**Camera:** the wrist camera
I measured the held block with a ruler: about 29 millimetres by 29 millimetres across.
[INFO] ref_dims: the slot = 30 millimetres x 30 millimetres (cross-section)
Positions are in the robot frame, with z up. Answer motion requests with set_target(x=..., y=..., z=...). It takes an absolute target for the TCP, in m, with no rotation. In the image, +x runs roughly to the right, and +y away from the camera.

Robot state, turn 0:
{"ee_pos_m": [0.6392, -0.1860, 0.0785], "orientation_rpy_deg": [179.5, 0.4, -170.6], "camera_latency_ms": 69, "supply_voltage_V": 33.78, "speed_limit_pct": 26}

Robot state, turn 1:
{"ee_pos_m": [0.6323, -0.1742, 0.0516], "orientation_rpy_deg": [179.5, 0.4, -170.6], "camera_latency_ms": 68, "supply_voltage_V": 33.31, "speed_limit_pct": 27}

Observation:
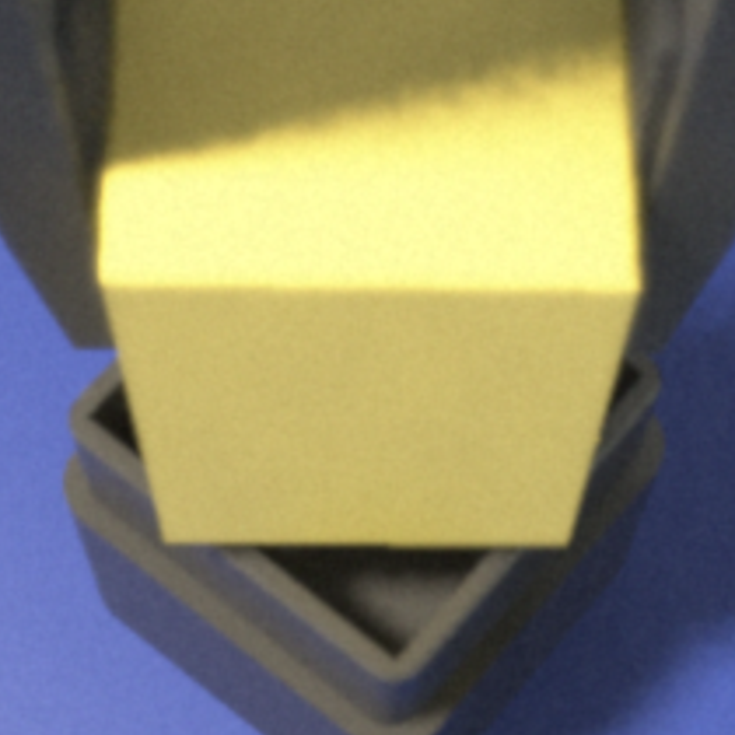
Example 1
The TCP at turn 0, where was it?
[0.6392, -0.1860, 0.0785]
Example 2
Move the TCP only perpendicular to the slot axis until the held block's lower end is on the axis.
set_target(x=0.6326, y=-0.1753, z=0.0516)
